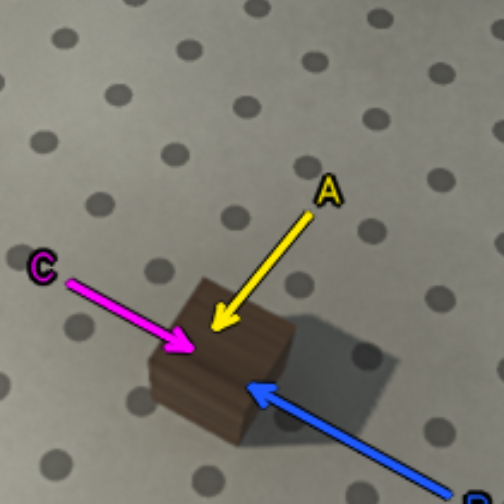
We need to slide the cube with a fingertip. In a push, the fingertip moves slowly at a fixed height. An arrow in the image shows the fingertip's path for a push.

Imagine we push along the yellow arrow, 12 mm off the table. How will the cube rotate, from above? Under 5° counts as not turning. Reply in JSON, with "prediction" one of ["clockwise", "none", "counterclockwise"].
{"prediction": "counterclockwise"}
